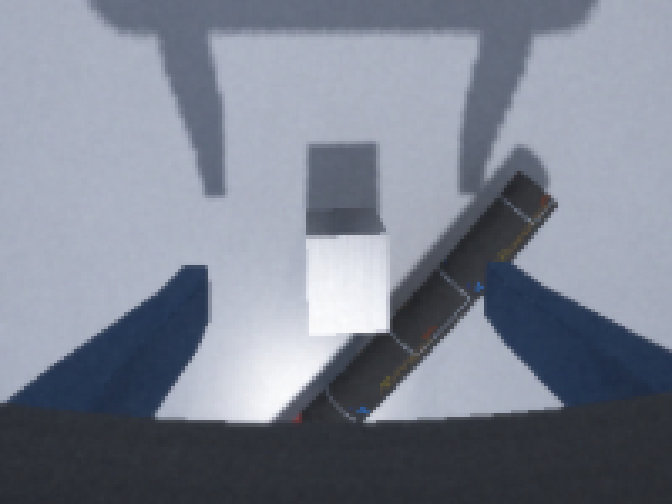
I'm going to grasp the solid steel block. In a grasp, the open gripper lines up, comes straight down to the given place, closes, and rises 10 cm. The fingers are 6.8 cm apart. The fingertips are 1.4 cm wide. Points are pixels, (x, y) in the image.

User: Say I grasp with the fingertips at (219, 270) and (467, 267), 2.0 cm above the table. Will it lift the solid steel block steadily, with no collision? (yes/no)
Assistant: yes
